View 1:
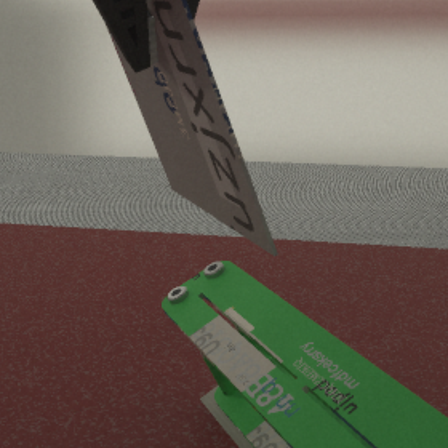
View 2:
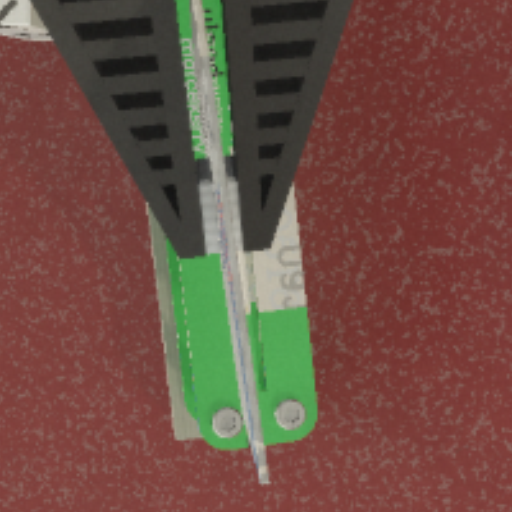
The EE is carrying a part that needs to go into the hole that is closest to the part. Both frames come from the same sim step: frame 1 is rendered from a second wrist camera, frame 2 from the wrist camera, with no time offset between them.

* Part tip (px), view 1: [218, 218]
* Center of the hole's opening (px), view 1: [241, 331]
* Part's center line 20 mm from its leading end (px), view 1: [189, 143]
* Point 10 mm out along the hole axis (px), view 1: [223, 298]
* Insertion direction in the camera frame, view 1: [0.43, 0.85, 0.31]
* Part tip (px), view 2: [222, 253]
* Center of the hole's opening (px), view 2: [247, 249]
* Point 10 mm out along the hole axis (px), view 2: [254, 250]
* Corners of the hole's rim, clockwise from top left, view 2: [228, 110], [235, 110], [266, 384], [259, 385]
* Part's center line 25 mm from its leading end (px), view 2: [223, 246]
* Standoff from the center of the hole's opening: 28.4 mm
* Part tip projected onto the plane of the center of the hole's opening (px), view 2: [206, 252]
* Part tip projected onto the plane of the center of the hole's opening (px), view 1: [267, 313]

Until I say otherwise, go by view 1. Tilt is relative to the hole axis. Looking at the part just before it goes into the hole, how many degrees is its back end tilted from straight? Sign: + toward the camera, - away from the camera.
+2°

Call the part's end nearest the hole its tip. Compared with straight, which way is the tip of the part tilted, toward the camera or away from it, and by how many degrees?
Away from the camera, 2°

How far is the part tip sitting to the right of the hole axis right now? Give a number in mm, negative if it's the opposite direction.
+7.7

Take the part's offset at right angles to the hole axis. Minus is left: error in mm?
7.7 mm

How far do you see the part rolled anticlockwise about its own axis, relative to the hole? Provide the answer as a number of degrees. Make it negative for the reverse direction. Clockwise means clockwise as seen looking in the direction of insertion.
+1

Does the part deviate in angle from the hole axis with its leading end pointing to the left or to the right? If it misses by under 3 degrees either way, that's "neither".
Left
